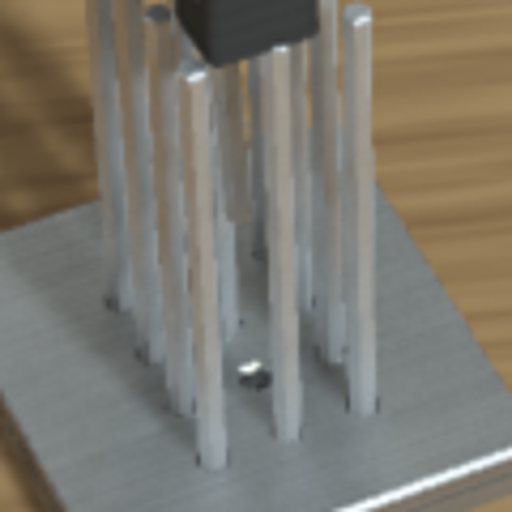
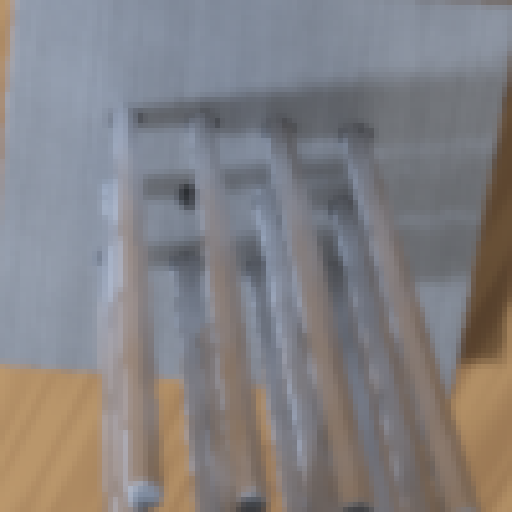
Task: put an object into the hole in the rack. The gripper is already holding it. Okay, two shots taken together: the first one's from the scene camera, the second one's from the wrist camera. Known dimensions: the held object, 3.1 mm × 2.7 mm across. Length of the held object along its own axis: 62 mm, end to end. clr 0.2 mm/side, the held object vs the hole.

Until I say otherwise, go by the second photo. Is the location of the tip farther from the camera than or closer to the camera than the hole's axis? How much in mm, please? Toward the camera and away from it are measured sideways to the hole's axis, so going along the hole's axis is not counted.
1.1 mm closer

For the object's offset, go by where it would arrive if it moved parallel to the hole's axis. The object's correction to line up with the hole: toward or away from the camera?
Away

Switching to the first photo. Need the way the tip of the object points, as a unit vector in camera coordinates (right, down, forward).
[0.04, 0.55, 0.84]

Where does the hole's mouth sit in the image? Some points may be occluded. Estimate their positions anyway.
x=256, y=378

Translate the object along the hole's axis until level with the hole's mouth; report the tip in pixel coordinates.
x=246, y=381

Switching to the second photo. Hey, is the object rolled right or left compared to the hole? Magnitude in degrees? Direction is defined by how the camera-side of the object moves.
Unclear from this view: somewhere between 13° left and 29° right. A closer look or another angle would help.

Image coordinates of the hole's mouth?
x=193, y=197

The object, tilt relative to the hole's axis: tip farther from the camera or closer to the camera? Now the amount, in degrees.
Hard to tell from this view: probably between 21° closer and 24° farther. A closer look or another angle would help.

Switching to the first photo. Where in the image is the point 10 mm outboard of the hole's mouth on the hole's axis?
x=253, y=315

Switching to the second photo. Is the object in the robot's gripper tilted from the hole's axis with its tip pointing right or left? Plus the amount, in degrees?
Hard to tell from this view: somewhere between 20° left and 29° right. A closer look or another angle would help.

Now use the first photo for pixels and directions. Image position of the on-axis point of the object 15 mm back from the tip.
x=229, y=114

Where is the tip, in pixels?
x=239, y=215

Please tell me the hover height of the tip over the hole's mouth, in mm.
26.1

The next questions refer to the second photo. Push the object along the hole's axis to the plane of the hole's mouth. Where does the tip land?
x=195, y=188

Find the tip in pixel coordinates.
x=212, y=334

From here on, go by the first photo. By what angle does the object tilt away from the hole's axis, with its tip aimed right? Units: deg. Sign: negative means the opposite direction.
2

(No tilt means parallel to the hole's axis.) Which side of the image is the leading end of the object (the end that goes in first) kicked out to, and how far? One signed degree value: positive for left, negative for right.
-2°
